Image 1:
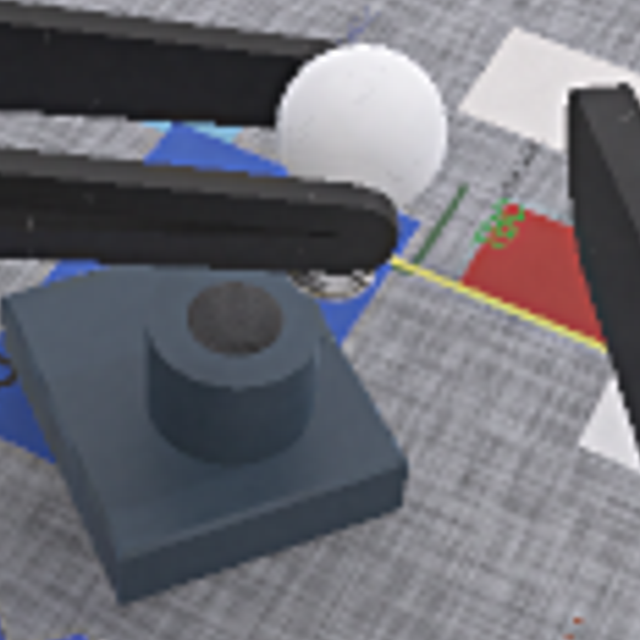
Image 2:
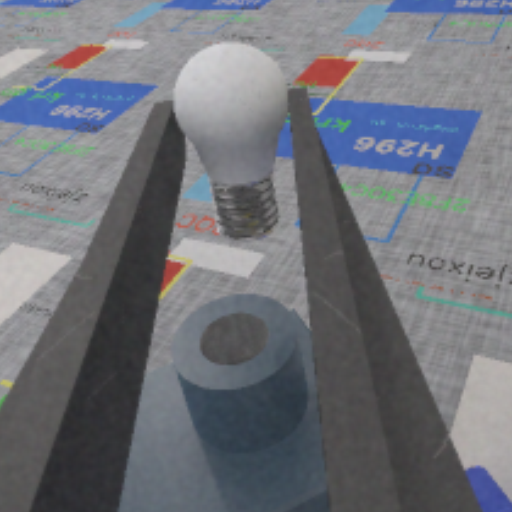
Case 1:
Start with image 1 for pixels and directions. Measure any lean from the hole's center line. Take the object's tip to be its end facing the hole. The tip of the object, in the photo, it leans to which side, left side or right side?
left

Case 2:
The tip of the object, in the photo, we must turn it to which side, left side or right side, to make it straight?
right

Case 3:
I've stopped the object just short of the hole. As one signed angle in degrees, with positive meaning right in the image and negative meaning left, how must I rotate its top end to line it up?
-4°

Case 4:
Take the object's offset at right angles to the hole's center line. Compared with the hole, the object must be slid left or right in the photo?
Left

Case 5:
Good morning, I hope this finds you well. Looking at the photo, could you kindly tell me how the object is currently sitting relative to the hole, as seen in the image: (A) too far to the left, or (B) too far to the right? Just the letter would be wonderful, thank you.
B

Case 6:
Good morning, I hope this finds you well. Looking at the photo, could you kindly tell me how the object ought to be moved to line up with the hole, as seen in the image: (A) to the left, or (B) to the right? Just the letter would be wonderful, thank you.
A

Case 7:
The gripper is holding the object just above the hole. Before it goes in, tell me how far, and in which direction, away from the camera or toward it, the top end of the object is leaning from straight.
3 degrees, toward the camera

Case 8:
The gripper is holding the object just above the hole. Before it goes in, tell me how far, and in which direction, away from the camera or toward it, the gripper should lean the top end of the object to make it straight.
3 degrees, away from the camera

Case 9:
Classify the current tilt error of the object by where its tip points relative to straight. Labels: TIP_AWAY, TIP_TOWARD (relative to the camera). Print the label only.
TIP_AWAY

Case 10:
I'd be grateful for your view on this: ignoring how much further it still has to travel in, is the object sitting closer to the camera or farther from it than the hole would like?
closer
